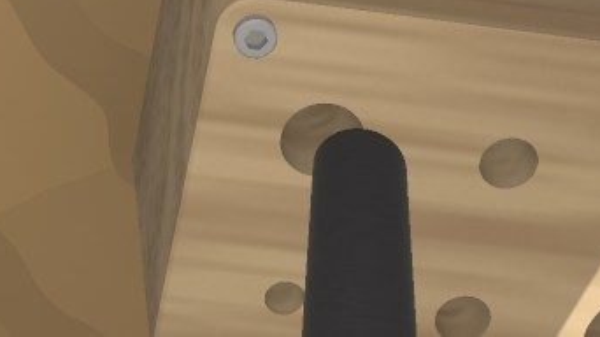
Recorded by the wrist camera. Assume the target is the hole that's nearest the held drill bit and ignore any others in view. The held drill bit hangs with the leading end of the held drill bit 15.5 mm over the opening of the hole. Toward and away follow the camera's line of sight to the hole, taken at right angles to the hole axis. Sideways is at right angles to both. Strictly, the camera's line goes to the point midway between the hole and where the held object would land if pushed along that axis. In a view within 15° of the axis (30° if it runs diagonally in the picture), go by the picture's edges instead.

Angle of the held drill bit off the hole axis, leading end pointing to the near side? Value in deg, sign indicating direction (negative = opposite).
-5

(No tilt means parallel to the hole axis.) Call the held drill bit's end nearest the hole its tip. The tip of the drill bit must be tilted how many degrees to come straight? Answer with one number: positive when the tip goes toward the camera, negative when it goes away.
+5°

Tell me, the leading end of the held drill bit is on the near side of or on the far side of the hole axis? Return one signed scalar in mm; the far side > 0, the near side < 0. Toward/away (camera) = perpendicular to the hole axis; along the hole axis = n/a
-4.8

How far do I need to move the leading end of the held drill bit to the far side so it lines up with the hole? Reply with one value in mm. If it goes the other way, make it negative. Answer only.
4.8

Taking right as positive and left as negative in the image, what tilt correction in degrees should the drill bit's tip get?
-11°

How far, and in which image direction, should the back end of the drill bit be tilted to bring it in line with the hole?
11° to the right
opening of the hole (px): (322, 140)
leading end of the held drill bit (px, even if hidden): (359, 164)
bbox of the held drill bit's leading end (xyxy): [322, 132, 396, 195]
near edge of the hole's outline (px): (309, 105)
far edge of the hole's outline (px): (335, 174)
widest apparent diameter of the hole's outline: 85 px
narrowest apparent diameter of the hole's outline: 73 px
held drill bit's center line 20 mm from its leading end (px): (359, 252)
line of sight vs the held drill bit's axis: 31°
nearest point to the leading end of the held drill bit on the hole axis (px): (344, 201)
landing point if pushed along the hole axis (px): (336, 105)
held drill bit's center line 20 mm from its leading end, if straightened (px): (396, 256)
